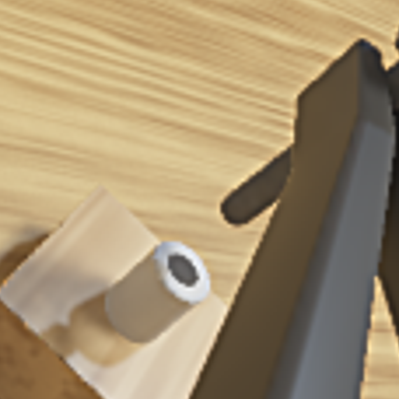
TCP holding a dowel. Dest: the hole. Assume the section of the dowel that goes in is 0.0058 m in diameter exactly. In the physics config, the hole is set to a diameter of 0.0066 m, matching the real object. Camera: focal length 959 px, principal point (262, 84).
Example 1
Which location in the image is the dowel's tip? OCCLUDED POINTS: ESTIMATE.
(226, 217)
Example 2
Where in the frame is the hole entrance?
(183, 269)
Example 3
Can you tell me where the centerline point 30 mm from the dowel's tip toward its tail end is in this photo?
(361, 113)
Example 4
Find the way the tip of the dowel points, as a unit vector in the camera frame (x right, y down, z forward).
[-0.70, 0.58, 0.42]
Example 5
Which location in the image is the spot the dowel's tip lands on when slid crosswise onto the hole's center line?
(225, 233)
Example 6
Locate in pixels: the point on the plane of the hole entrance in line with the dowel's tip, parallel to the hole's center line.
(185, 254)
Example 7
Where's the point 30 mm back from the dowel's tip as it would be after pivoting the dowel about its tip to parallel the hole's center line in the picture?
(352, 106)
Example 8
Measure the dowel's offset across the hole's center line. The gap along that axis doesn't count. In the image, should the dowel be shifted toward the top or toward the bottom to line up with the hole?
Toward the bottom
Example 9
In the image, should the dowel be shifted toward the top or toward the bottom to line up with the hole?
Toward the bottom
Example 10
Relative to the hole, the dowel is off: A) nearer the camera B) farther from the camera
B
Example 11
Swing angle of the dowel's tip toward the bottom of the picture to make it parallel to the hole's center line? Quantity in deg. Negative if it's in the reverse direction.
3
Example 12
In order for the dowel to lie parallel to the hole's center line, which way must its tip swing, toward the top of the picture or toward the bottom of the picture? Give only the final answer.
down
